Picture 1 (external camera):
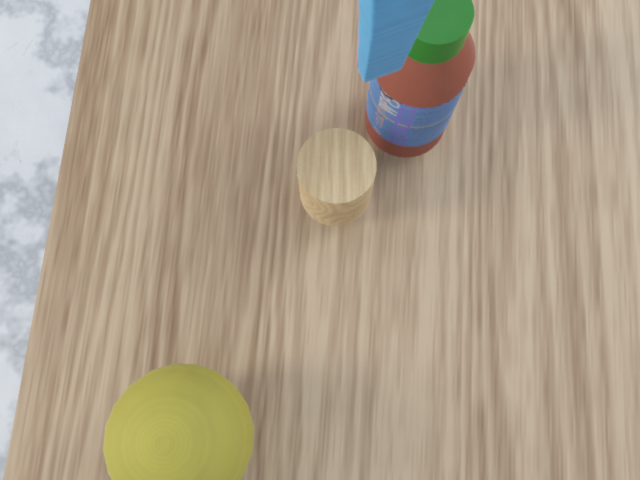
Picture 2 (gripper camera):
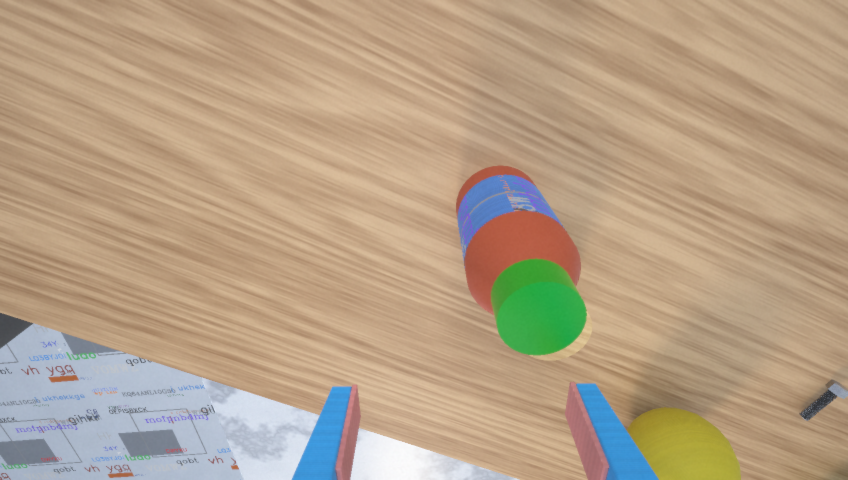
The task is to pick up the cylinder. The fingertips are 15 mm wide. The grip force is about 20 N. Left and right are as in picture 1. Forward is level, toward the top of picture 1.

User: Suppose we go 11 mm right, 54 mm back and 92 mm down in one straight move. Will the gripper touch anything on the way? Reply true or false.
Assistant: false
